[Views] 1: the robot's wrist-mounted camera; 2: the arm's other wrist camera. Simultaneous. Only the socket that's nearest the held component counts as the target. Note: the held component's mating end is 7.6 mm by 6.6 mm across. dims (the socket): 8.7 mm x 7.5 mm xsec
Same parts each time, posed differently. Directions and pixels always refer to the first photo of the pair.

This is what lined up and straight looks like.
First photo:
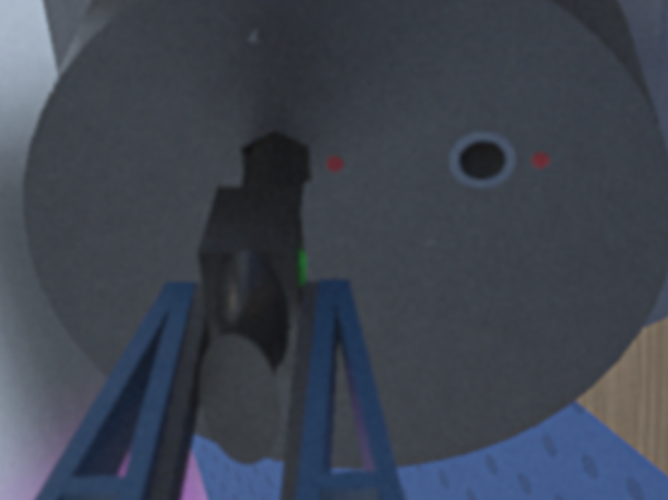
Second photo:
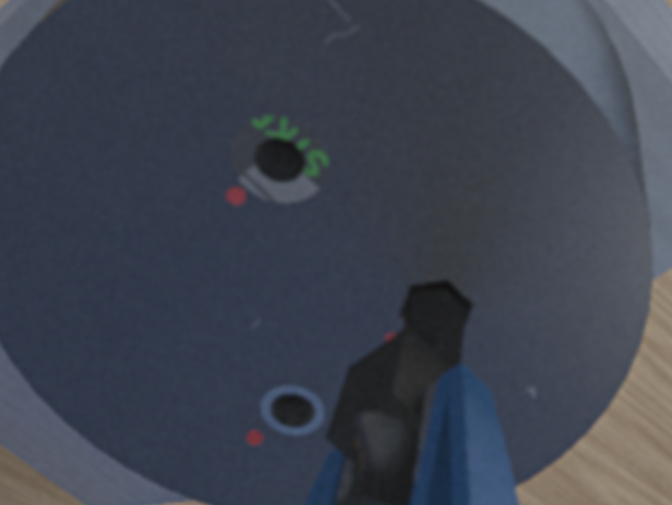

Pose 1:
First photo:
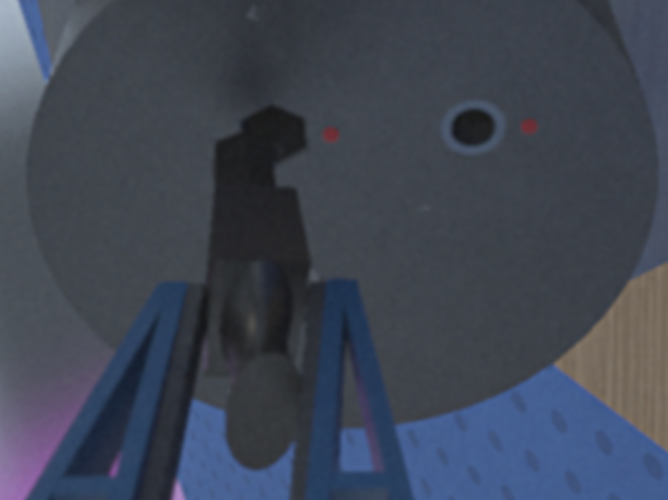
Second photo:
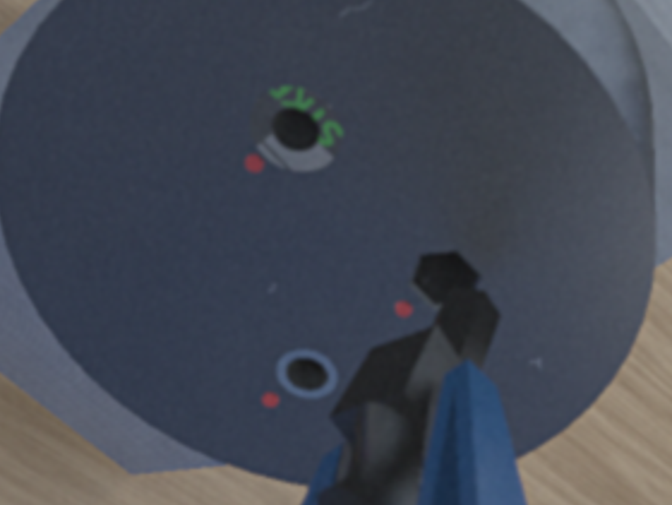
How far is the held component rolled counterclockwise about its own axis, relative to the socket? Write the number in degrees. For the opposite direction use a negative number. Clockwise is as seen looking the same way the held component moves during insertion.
-10

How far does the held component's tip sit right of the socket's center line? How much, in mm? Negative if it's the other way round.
-3.7

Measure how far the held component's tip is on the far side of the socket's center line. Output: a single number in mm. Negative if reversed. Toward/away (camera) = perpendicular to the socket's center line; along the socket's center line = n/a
-1.7

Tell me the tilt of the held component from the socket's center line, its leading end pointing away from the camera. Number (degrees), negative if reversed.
-3

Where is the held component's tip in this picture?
(242, 154)

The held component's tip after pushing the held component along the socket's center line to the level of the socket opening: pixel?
(245, 121)

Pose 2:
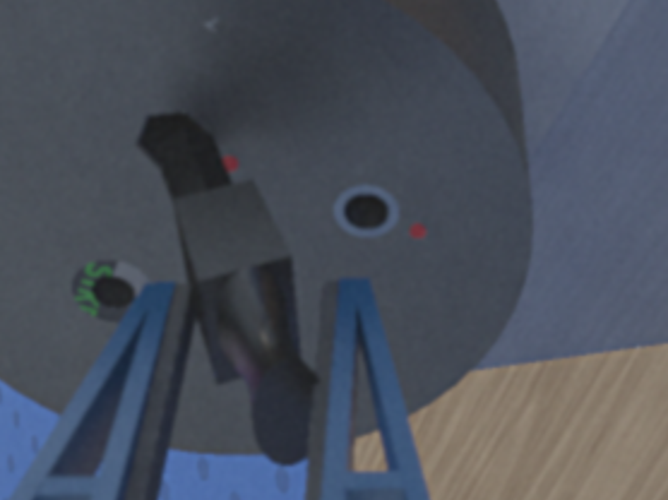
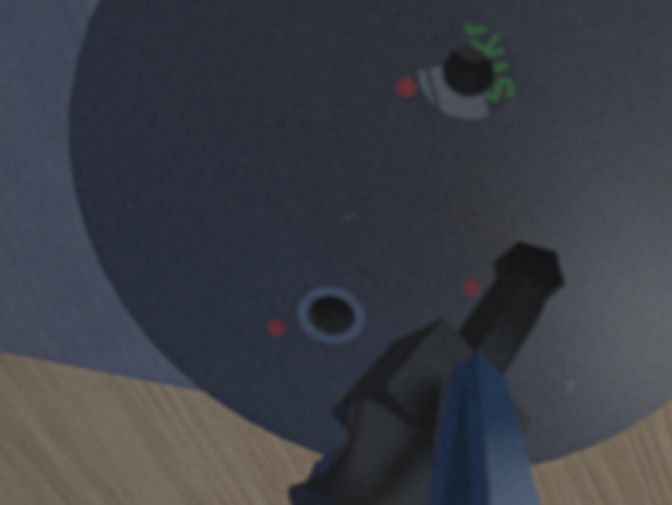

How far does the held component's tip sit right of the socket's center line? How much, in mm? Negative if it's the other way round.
+1.5

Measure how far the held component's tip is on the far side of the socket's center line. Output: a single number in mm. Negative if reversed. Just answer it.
-1.2

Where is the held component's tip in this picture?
(185, 151)

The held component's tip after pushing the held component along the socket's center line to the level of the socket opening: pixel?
(189, 138)

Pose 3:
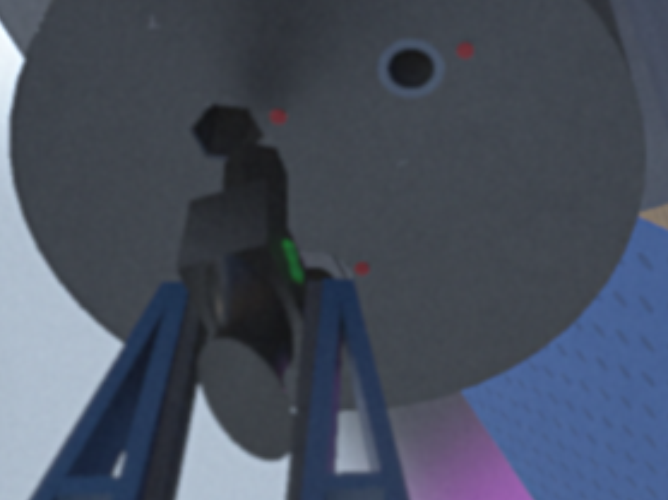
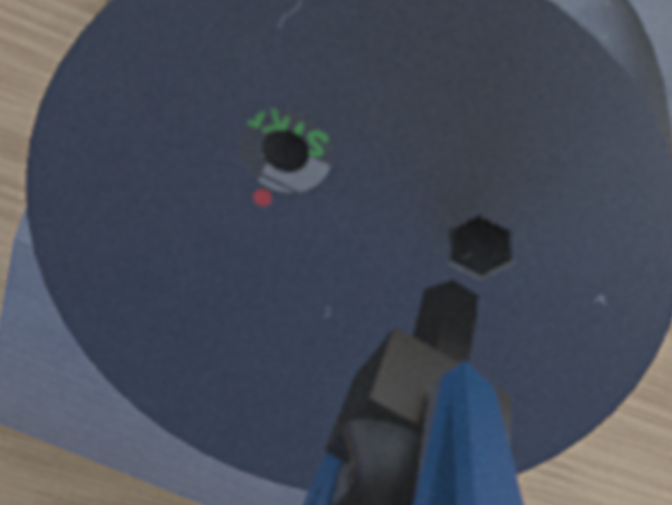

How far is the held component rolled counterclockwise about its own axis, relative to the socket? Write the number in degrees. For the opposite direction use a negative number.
-6

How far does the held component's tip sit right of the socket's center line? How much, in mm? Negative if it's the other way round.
+4.1

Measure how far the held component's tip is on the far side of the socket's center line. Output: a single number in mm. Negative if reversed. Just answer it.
-1.5

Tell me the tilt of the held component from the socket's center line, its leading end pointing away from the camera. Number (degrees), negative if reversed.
+2

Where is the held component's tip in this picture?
(256, 166)

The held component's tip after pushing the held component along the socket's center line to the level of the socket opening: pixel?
(262, 130)
